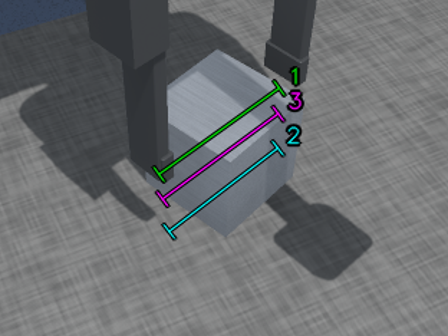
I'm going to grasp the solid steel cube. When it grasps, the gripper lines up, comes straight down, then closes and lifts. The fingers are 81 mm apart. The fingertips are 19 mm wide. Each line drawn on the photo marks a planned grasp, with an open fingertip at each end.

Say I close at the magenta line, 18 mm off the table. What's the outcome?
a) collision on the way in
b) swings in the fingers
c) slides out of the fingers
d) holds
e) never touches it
d
